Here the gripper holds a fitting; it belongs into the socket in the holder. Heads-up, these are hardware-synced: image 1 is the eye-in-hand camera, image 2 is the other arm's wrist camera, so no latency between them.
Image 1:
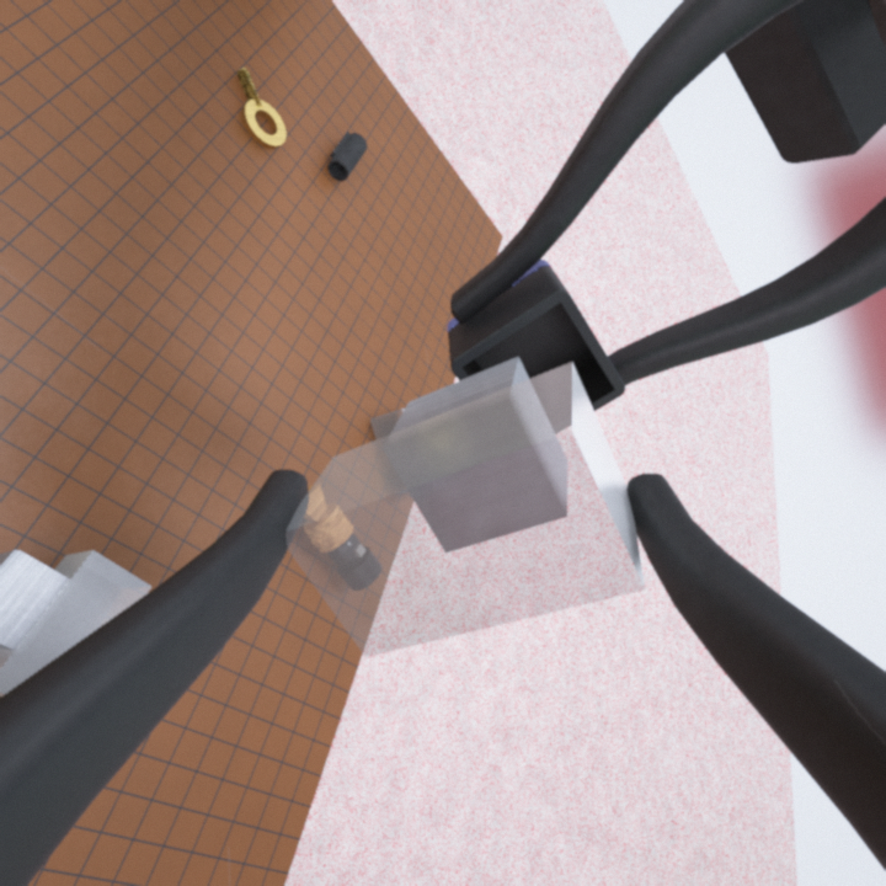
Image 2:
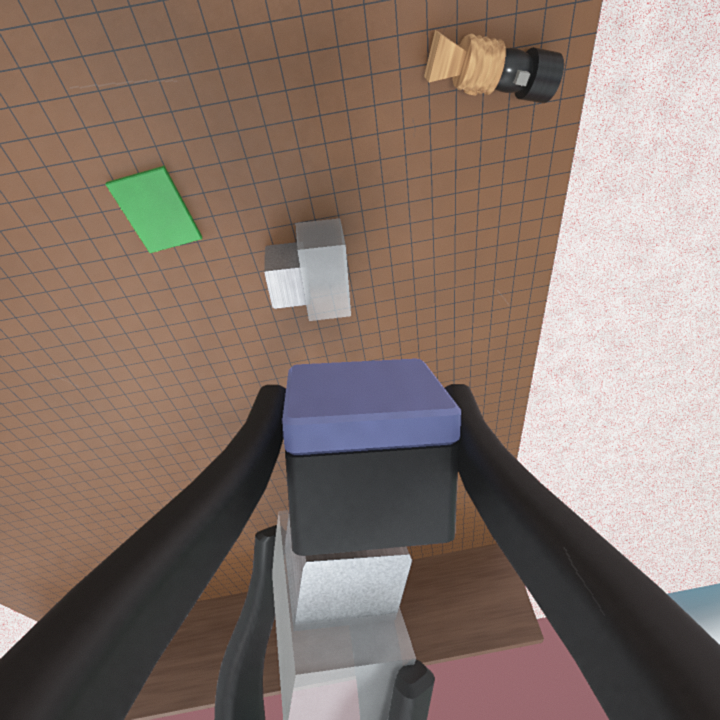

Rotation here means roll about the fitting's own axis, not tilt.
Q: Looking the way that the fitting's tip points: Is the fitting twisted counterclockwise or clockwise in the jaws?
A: counterclockwise
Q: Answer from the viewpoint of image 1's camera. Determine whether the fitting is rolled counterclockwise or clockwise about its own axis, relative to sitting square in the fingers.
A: counterclockwise
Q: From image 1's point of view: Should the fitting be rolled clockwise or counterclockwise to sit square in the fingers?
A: clockwise
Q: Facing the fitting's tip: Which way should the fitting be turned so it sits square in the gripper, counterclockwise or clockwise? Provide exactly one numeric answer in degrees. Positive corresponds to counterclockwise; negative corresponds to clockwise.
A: 27
